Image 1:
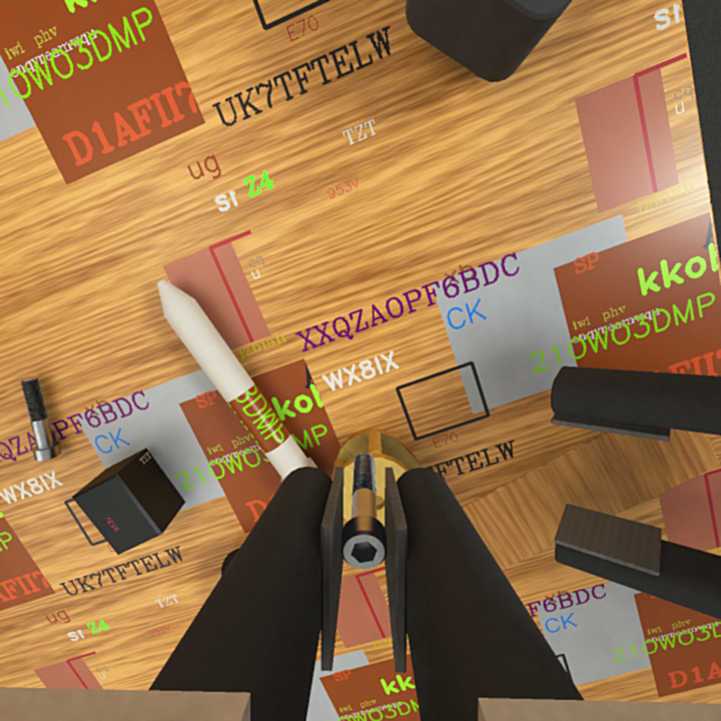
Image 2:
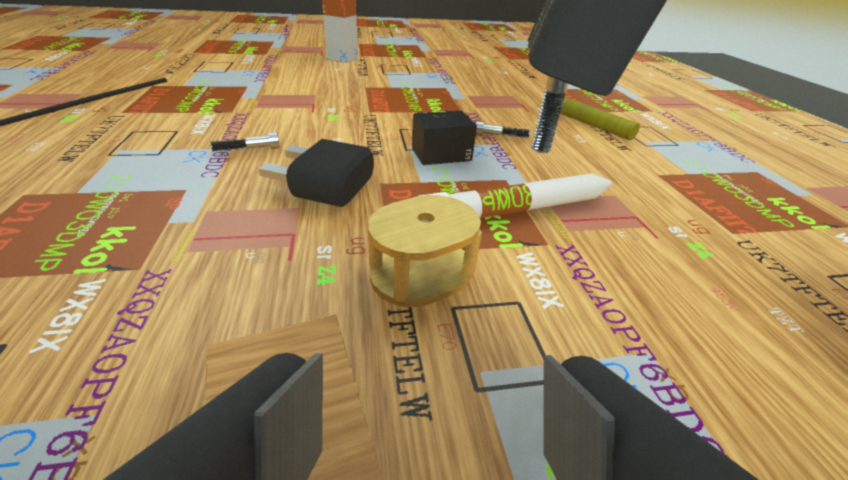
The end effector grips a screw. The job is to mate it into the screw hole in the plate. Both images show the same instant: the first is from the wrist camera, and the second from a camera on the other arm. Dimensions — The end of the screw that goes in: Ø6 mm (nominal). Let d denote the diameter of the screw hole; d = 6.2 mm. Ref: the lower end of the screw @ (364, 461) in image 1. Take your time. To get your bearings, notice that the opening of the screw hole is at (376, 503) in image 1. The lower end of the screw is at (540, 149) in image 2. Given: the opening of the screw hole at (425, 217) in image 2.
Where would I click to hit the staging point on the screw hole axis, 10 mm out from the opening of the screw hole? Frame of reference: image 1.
(377, 520)
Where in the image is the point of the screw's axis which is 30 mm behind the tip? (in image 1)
(364, 533)
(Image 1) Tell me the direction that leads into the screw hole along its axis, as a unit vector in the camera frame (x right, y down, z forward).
[0.02, -0.25, 0.97]
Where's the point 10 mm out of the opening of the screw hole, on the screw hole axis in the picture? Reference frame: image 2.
(427, 192)
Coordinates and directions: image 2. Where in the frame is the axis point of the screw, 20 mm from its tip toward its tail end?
(557, 82)
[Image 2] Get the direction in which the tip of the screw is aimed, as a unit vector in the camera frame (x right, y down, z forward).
[-0.06, 0.79, 0.61]
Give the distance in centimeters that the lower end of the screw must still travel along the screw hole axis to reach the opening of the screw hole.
2.84 cm
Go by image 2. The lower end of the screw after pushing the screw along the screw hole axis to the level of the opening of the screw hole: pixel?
(521, 224)
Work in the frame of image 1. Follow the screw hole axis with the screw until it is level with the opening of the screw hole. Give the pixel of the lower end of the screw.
(364, 420)
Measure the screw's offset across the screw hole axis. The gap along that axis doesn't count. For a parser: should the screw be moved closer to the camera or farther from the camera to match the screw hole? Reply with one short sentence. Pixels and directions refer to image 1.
It should be moved farther from the camera.
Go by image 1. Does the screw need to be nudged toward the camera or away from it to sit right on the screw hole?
Away from it
